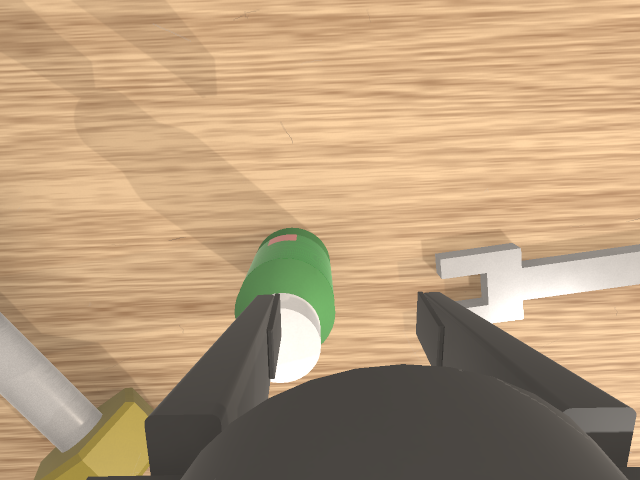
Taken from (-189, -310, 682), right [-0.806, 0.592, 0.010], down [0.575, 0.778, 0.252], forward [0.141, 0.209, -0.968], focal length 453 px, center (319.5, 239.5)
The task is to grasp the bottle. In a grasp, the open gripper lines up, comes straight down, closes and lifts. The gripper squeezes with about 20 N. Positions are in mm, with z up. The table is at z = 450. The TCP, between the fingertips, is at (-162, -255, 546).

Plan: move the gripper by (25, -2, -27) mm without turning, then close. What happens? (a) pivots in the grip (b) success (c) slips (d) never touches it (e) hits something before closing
b

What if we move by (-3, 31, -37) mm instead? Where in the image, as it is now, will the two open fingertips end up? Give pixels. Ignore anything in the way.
(337, 328) and (442, 327)

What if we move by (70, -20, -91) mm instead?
(165, 289) and (248, 287)
